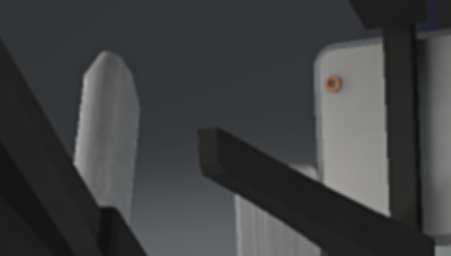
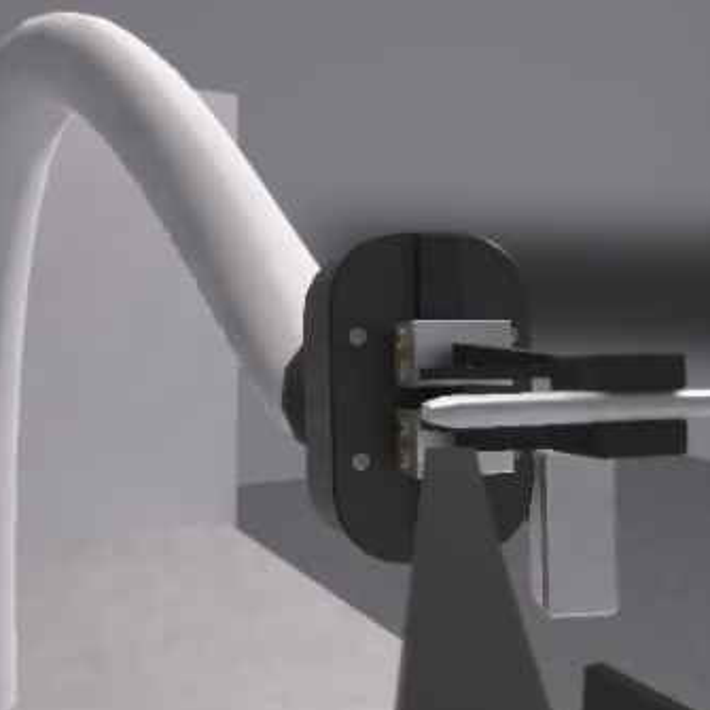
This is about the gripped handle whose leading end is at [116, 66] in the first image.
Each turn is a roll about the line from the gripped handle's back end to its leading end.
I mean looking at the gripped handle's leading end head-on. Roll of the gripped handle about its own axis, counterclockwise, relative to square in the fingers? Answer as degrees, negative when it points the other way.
-5.2
